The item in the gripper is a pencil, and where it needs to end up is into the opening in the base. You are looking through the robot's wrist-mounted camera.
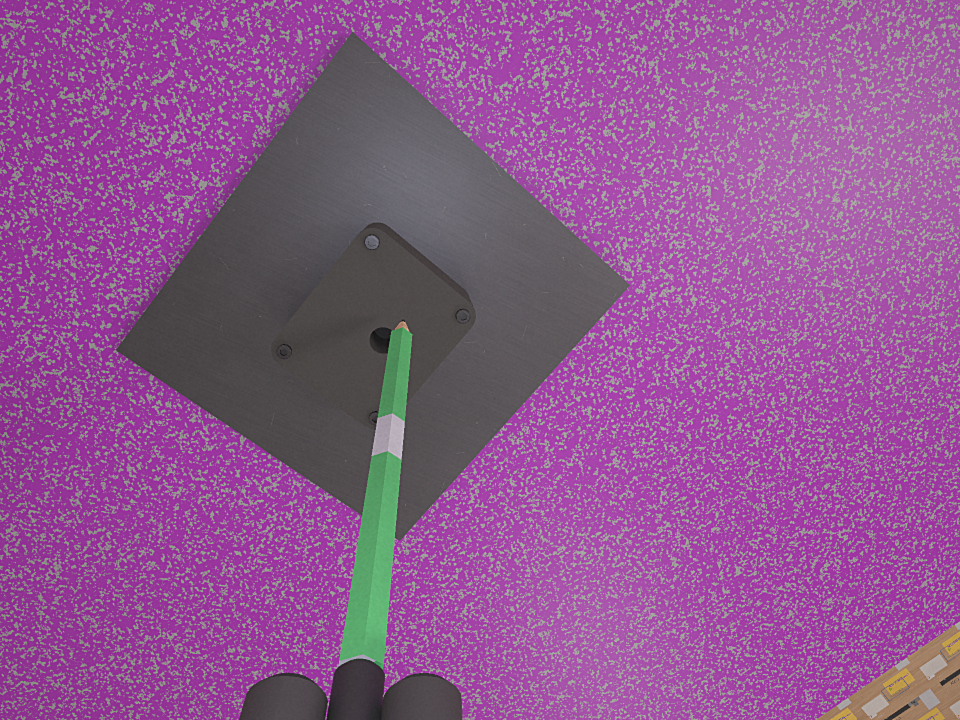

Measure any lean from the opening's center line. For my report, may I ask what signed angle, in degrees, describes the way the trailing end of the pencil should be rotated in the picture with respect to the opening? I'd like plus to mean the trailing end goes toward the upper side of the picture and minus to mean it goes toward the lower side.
+11°

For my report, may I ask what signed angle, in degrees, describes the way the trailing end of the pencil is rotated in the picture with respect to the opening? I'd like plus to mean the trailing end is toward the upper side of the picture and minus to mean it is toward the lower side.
-11°

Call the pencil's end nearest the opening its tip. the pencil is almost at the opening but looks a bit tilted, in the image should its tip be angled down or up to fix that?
its tip should be angled down.

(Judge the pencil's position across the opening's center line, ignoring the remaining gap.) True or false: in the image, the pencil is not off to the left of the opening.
True

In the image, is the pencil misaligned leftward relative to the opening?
No

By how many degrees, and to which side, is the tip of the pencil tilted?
2° to the right

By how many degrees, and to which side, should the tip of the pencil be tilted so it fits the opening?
2° to the left

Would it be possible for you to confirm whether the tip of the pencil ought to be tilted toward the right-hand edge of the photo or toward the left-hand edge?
It ought to be tilted toward the left-hand edge.

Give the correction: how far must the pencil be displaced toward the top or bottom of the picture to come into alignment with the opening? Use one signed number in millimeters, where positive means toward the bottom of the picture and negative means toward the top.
+10.0 mm

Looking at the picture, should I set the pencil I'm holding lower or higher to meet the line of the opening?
lower
